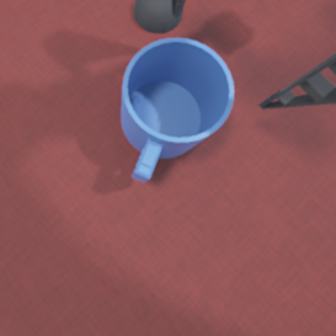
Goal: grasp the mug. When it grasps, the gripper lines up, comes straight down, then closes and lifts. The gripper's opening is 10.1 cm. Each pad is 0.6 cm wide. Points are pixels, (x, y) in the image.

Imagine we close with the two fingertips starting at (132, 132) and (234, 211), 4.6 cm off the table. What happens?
A finger hits the mug on the way in.
